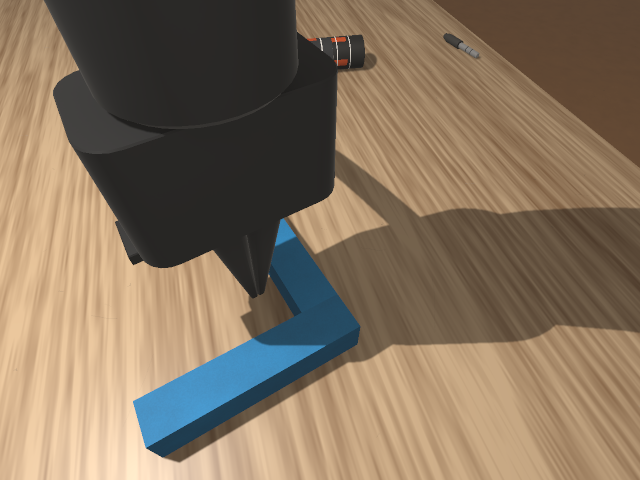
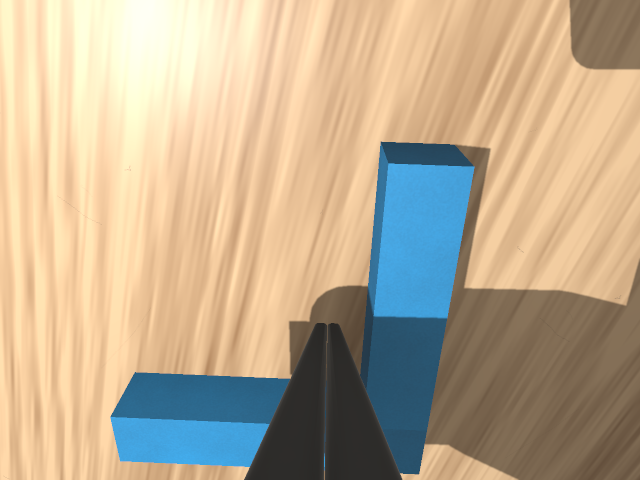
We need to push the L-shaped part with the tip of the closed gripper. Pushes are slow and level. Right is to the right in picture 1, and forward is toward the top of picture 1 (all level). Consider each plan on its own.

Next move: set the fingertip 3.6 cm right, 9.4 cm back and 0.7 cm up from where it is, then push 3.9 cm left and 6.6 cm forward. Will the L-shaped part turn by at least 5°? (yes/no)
yes

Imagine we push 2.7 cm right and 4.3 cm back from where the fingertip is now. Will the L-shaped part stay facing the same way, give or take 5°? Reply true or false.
true

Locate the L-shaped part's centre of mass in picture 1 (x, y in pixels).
[269, 310]

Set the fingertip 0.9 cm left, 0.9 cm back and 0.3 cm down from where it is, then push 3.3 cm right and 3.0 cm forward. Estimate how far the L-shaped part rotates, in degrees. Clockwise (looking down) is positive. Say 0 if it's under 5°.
7

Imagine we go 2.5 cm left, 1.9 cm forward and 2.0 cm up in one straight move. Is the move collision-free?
Yes

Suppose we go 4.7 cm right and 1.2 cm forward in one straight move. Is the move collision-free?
No

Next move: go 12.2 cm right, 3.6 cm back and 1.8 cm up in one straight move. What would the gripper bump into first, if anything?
The L-shaped part

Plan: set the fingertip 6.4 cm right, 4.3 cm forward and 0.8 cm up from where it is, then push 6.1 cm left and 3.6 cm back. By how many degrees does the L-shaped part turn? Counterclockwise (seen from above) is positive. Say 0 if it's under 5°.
15

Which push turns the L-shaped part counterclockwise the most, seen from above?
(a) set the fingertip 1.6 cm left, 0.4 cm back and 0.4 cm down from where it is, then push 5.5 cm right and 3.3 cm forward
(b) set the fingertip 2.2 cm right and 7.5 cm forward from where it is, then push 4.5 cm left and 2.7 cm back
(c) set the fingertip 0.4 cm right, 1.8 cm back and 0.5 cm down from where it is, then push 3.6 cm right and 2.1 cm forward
(b)
